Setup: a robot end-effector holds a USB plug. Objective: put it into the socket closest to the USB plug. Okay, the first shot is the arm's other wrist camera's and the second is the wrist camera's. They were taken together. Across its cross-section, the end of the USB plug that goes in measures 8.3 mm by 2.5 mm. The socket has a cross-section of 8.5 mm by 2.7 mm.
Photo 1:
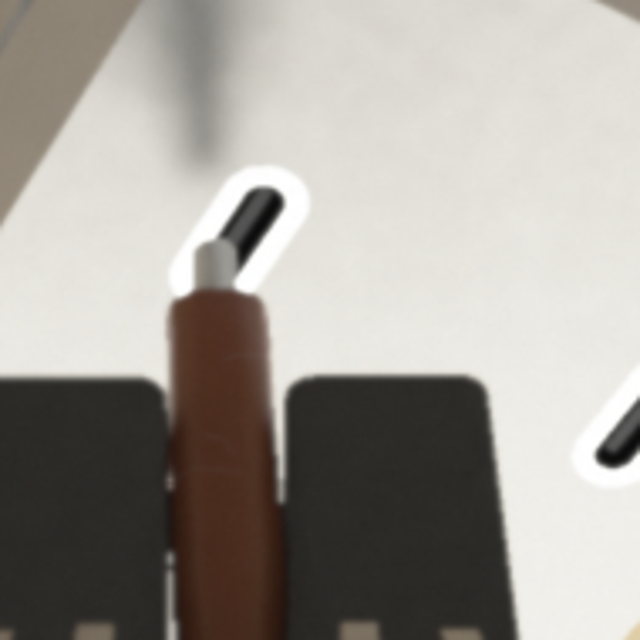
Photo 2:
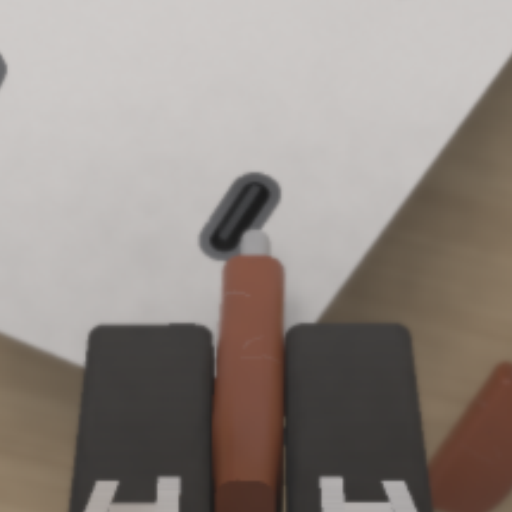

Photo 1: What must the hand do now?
Roll the USB plug 29 deg clockwise, as seen from its rear end. Shift the USB plug 1 mm to the right and 1 mm further from the camera. Then guide it straight in.
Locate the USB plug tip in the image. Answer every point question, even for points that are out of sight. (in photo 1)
x=213, y=295
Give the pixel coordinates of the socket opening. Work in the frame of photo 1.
x=238, y=239
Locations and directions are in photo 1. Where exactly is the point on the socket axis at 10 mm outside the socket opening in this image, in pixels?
x=240, y=348
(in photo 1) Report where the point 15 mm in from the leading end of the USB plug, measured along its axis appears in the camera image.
x=222, y=481
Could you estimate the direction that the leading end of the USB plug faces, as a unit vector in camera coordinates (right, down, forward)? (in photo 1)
[-0.01, -0.60, 0.80]
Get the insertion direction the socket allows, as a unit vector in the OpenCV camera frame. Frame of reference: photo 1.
[0.02, -0.58, 0.82]
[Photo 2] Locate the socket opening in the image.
x=239, y=217
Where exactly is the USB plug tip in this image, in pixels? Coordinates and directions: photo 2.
x=255, y=266
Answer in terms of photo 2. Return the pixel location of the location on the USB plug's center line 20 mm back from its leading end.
x=250, y=412
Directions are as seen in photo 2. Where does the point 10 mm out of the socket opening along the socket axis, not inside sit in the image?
x=239, y=284
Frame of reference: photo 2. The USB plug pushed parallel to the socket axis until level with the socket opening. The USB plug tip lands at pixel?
x=255, y=225
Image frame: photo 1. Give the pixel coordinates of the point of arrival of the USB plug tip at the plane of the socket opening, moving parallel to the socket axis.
x=213, y=227
